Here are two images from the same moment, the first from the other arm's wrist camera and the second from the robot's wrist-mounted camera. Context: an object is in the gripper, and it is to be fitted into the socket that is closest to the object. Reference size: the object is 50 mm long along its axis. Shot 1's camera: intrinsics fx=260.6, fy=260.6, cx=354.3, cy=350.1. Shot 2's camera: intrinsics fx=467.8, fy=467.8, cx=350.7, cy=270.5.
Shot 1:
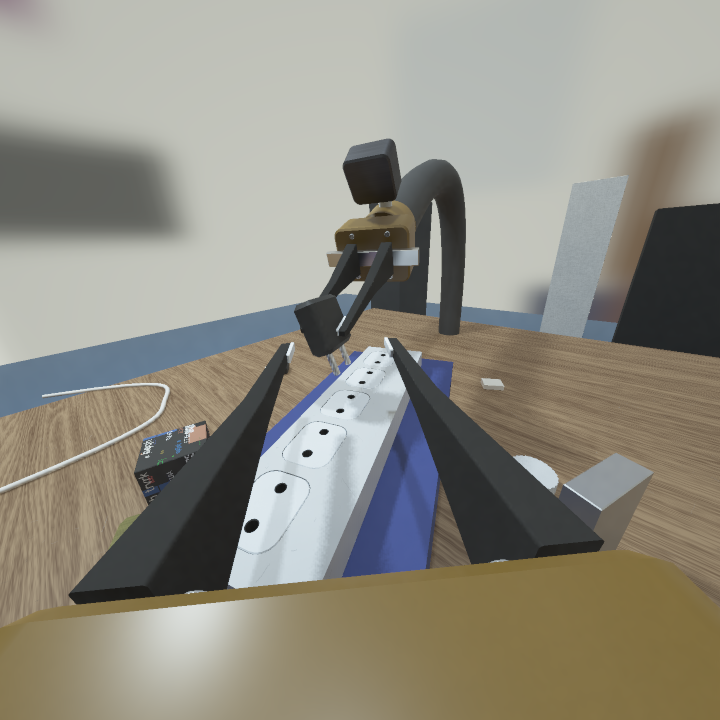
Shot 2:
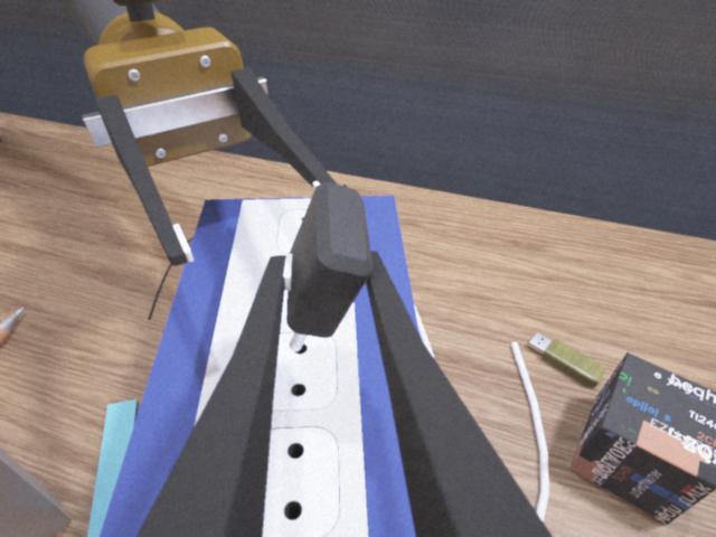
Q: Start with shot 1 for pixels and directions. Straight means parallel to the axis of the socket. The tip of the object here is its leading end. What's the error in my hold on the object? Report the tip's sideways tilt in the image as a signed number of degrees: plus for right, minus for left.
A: 18°

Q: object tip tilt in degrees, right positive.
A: 18

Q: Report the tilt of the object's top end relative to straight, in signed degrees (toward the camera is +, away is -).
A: -11°

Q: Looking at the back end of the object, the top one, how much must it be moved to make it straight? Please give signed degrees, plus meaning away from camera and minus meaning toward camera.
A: -11°
